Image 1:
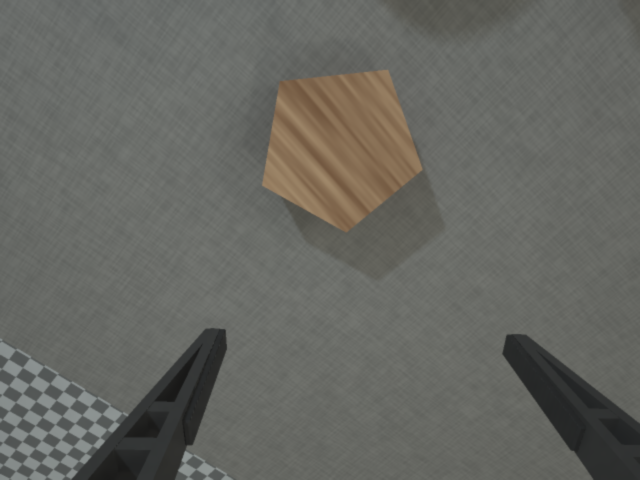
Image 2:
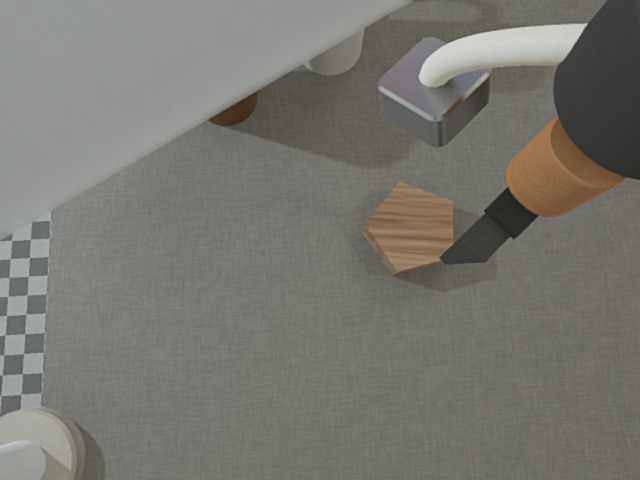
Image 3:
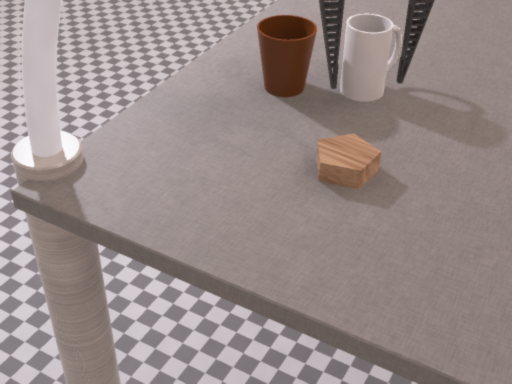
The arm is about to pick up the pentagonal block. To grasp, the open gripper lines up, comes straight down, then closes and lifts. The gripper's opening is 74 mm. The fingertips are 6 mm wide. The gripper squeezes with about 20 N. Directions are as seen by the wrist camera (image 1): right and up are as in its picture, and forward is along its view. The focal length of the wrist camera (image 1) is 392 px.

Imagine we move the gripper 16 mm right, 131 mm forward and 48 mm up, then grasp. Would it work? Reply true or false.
false
